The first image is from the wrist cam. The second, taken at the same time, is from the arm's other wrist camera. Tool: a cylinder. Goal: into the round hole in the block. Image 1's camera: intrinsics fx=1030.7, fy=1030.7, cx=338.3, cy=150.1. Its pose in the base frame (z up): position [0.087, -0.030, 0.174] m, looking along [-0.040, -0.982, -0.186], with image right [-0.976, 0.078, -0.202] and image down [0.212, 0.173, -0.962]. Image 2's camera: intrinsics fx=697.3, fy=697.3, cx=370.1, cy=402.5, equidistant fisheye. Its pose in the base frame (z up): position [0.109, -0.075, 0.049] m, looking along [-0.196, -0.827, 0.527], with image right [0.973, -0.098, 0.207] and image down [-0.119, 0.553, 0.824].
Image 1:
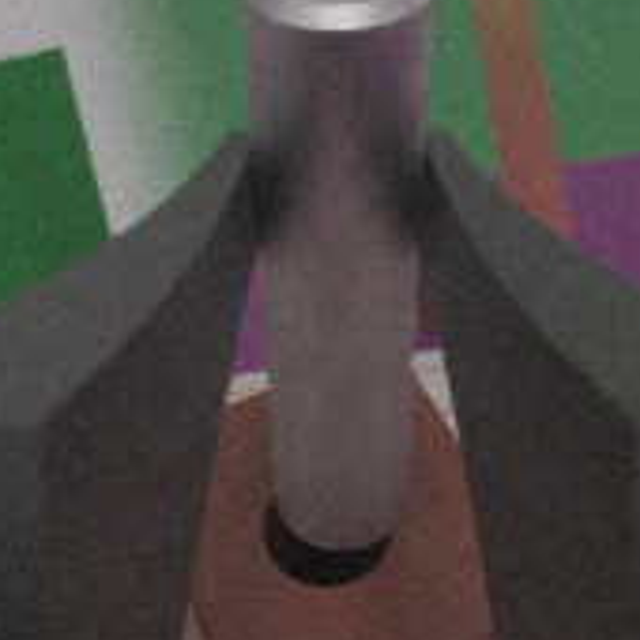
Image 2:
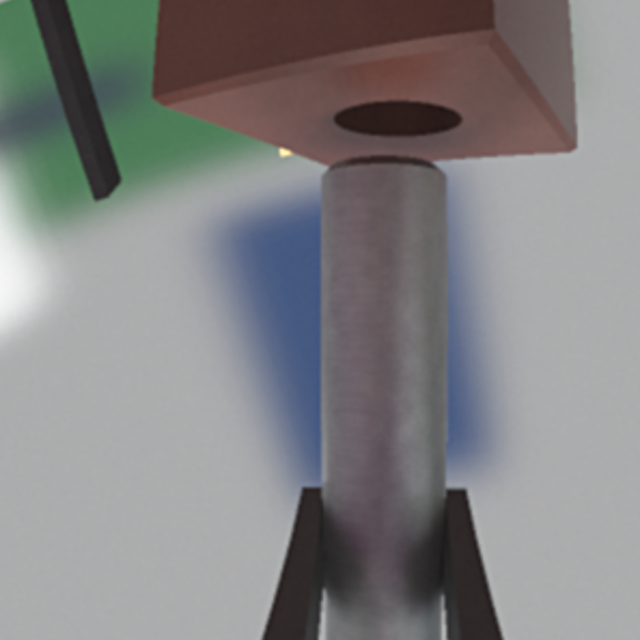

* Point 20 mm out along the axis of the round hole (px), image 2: (398, 223)
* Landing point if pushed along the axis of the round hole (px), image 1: (340, 527)
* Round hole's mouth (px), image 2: (398, 120)
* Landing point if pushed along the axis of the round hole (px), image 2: (383, 119)
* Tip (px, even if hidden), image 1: (340, 498)
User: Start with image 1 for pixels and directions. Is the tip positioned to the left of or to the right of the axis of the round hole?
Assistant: Right
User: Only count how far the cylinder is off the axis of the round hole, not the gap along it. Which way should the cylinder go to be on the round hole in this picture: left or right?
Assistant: left
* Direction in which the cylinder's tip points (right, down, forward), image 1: [0.01, 0.80, 0.60]
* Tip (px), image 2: (383, 167)
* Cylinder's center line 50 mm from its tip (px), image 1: (339, 300)
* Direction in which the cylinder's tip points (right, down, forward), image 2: [0.00, -0.99, -0.12]
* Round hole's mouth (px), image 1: (326, 525)
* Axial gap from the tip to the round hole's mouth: 9 mm
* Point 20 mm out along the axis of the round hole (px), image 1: (325, 460)
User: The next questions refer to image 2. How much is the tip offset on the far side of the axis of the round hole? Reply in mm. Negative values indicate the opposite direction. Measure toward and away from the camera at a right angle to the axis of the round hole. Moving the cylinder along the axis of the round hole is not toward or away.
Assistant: 0
